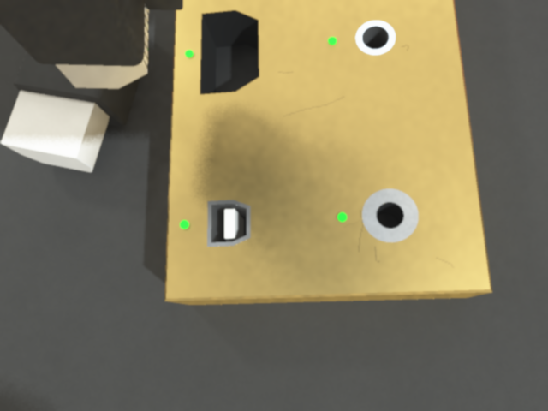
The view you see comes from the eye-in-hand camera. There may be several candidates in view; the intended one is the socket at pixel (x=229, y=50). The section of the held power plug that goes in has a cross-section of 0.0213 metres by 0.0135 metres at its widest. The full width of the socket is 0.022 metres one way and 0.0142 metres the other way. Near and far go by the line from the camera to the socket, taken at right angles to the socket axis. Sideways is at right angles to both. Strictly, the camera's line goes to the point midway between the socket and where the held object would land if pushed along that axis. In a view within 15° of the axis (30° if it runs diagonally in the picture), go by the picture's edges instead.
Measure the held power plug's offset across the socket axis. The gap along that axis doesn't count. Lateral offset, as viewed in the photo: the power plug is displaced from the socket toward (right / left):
Left
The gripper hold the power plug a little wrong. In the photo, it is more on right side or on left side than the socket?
Left side
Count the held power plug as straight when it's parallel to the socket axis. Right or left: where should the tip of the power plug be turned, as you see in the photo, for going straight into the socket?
right
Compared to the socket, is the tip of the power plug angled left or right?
Left.
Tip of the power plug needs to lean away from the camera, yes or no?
No
